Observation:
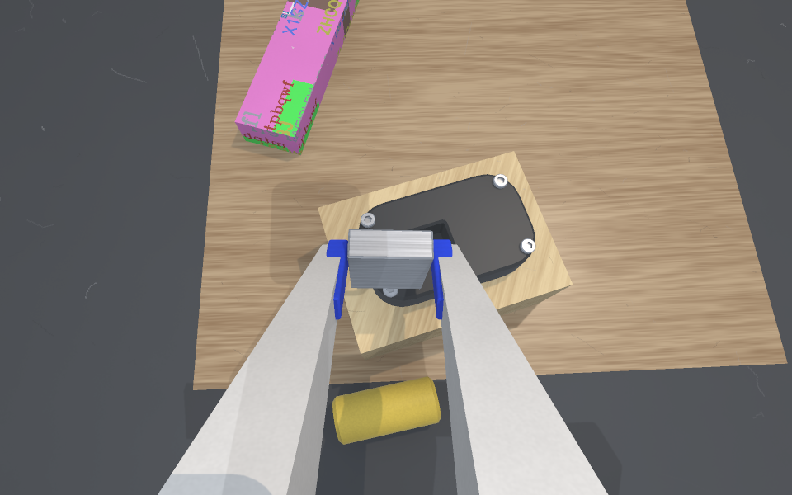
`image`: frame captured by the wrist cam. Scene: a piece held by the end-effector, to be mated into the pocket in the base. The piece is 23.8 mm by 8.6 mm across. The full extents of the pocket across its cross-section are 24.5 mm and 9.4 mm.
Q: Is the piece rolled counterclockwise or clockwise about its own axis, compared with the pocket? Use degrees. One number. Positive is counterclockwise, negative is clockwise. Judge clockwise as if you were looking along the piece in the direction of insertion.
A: -18
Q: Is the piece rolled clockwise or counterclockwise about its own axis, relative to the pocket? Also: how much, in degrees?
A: Clockwise, 18°
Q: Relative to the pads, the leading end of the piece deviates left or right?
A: Left
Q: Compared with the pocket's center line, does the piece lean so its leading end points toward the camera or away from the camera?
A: Toward
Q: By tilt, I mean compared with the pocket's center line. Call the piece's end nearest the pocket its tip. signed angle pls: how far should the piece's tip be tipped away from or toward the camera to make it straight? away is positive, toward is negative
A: +3°
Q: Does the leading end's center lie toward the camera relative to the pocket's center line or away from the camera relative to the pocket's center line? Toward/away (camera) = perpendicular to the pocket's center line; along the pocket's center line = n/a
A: Toward
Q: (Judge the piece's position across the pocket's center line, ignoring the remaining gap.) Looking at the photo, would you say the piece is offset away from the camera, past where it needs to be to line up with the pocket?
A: No
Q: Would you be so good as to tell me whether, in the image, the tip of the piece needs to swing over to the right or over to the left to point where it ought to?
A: It needs to swing 2° over to the right.
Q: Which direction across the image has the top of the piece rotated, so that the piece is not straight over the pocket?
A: Right
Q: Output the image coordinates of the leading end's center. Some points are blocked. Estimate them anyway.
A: (386, 276)
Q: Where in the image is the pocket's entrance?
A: (416, 242)
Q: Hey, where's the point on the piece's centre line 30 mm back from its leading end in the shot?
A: (390, 246)
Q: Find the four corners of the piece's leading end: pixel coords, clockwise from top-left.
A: (353, 265), (419, 266), (419, 287), (352, 286)
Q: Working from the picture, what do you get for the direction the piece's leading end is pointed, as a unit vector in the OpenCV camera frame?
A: [-0.06, 0.34, 0.94]
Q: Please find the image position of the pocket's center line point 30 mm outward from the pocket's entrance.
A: (422, 212)
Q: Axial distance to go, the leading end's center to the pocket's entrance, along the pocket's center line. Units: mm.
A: 4.4 mm
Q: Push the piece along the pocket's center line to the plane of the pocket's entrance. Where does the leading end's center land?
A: (386, 279)
